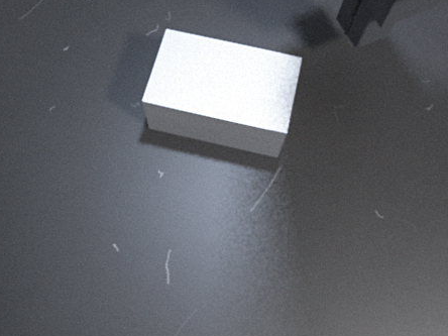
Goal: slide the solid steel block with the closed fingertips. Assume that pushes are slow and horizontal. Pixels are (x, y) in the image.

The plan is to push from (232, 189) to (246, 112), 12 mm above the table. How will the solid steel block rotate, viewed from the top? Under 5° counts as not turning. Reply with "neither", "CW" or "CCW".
CCW
